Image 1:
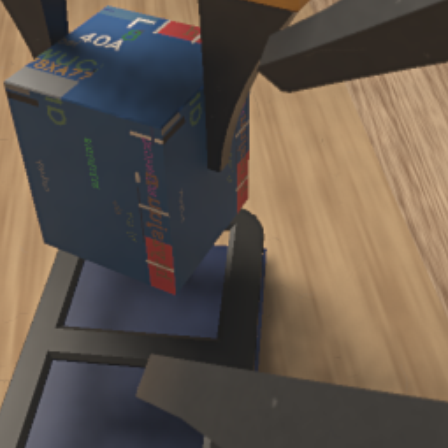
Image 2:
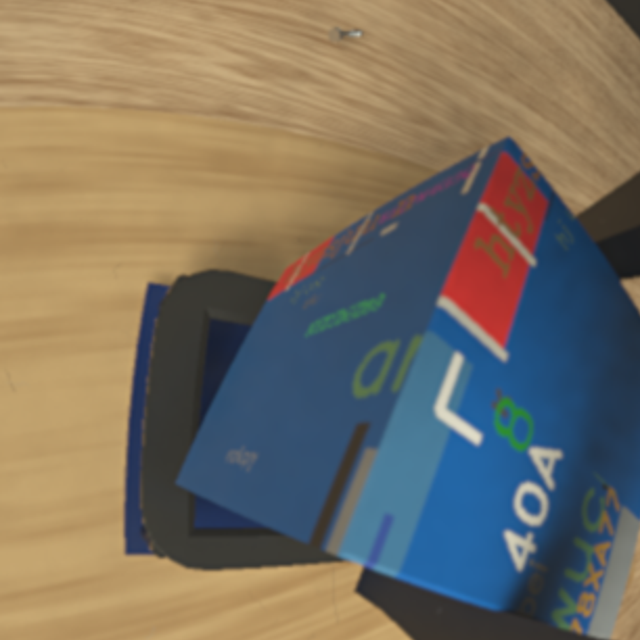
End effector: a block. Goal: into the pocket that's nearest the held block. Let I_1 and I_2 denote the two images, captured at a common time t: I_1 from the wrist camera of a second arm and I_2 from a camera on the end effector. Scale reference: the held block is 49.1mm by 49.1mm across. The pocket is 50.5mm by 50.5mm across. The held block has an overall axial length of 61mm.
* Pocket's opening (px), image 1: (151, 272)
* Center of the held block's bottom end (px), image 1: (149, 221)
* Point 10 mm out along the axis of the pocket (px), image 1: (149, 252)
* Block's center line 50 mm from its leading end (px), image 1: (134, 91)
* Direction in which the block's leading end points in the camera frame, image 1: [0.02, 0.74, 0.68]
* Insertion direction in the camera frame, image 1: [0.01, 0.73, 0.69]
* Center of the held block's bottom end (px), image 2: (326, 425)
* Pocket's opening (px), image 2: (295, 429)
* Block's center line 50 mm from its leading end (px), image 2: (513, 417)
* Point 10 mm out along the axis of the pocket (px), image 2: (313, 428)
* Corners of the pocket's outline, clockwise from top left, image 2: (211, 316), (379, 350), (370, 524), (196, 528)
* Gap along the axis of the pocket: 21.8 mm
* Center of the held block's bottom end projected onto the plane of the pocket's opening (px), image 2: (284, 428)
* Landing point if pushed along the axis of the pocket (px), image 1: (153, 266)

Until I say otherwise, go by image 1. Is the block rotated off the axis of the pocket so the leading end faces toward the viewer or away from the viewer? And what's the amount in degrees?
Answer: Toward, 1°

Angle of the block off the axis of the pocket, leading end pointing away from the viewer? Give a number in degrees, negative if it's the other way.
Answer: -1

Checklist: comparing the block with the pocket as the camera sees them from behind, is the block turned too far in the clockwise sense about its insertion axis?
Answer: Yes

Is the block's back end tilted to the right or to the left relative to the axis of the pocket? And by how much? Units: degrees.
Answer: Left, 1°

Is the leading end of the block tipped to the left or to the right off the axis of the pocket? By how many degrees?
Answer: Right, 1°

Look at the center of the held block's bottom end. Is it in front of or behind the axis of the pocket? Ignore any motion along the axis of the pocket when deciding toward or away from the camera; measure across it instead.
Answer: Behind

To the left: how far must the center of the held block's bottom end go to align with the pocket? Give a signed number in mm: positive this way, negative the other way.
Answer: 0.8

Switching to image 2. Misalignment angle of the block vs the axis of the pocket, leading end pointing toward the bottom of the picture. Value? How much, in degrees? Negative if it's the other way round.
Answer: -1
